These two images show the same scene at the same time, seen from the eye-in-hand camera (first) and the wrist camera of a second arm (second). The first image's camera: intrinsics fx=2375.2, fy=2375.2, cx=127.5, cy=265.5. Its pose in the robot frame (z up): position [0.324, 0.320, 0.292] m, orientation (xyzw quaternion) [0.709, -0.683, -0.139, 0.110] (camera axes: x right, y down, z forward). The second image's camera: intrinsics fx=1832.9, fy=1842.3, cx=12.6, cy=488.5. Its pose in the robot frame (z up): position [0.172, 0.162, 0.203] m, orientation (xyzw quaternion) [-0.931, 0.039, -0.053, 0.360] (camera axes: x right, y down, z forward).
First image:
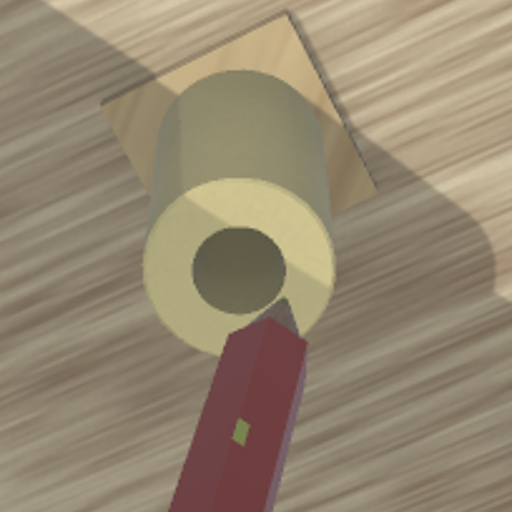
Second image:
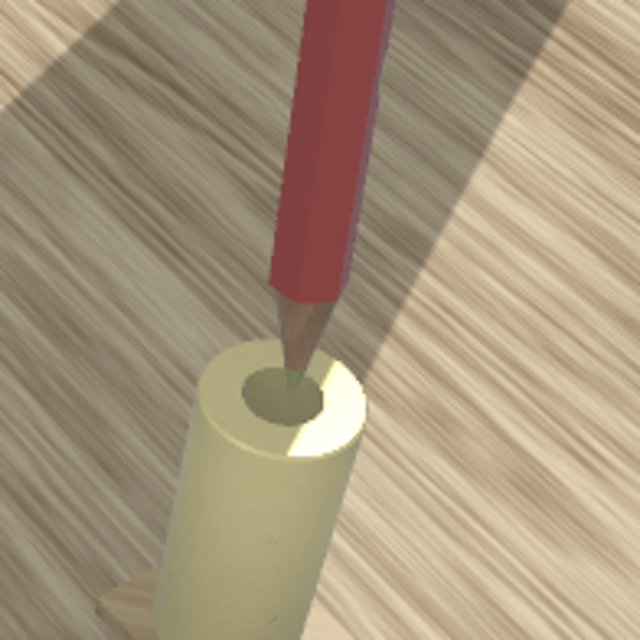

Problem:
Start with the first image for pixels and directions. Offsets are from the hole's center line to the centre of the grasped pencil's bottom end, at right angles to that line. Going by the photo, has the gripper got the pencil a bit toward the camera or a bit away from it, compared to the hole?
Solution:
A bit away from the camera, 1.4 mm.
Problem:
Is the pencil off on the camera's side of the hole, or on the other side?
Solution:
the other side
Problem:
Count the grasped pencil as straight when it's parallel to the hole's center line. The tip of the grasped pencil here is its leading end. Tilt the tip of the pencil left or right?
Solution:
Left
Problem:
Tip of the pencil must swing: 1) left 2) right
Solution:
1
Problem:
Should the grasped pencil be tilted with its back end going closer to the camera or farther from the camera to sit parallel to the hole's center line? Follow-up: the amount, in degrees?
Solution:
2 degrees closer
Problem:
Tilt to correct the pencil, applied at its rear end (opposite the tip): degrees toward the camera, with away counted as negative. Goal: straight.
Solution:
2°
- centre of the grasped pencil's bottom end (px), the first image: (283, 301)
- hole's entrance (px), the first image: (238, 270)
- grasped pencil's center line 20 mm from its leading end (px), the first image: (261, 378)
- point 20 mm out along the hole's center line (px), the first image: (238, 339)
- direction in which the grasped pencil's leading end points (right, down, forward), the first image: [0.17, -0.37, 0.91]
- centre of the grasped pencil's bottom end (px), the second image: (292, 389)
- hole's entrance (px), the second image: (283, 396)
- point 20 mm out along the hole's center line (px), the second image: (314, 271)
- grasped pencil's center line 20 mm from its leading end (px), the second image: (313, 246)
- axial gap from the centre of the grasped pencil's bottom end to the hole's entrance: 5.9 mm
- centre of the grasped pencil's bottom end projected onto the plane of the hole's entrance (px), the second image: (283, 424)
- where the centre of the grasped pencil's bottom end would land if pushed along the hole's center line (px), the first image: (283, 281)
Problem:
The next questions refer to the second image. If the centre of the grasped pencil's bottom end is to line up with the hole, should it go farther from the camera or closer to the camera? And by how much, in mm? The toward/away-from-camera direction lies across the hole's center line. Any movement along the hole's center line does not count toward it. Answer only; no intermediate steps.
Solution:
4.9 mm farther
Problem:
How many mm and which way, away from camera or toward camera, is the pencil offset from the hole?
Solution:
4.9 mm toward the camera.
